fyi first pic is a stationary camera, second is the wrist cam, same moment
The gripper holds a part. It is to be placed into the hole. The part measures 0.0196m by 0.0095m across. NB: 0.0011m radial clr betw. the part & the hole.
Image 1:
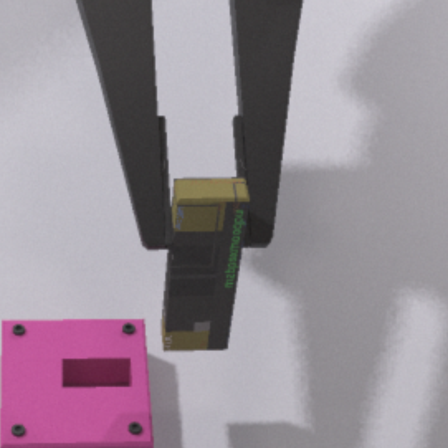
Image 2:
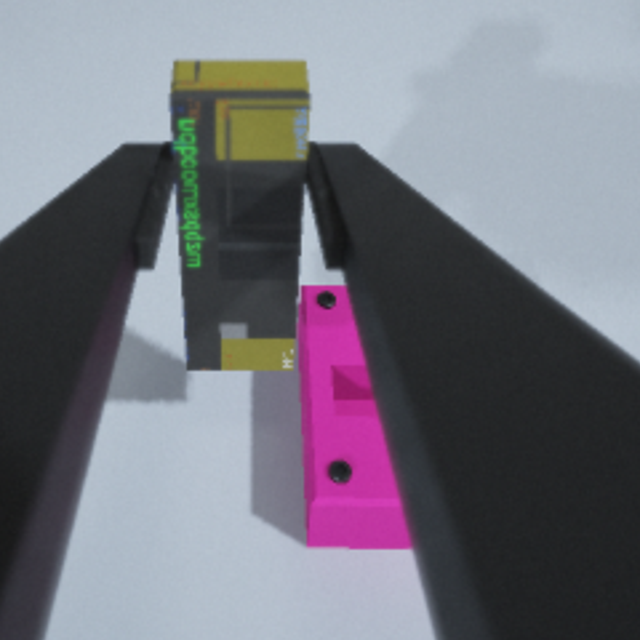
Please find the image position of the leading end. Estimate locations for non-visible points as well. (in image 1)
(193,340)
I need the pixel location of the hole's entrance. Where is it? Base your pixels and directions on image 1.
(96,372)
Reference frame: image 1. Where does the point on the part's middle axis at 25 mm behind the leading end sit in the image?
(200,285)
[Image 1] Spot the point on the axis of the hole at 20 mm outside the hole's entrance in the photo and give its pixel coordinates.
(98,330)
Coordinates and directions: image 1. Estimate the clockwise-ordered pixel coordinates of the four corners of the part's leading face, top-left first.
(163,331), (221,330), (224,349), (165,351)
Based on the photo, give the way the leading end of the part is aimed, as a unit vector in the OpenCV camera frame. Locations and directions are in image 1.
[-0.05, 0.64, 0.77]
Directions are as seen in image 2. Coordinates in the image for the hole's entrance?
(387,390)
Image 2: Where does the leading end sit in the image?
(239,351)
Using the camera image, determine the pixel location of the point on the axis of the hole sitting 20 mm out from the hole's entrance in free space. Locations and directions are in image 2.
(399,327)
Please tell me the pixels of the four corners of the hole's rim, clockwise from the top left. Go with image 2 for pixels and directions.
(331,364), (437,366), (447,418), (335,416)
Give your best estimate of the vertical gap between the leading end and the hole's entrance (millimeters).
13.5
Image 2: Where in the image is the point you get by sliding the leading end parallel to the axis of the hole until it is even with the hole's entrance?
(239,393)
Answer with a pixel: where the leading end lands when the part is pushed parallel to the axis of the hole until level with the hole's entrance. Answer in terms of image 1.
(190,368)
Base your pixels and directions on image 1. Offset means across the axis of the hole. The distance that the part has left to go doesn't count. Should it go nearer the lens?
Yes
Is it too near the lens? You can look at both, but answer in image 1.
No
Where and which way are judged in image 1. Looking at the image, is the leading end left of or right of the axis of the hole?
right
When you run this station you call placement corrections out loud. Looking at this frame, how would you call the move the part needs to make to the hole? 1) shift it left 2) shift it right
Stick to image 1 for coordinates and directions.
1
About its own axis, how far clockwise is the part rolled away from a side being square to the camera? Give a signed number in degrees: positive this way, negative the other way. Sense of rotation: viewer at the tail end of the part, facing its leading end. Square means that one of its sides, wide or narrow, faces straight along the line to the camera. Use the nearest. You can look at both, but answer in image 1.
-11
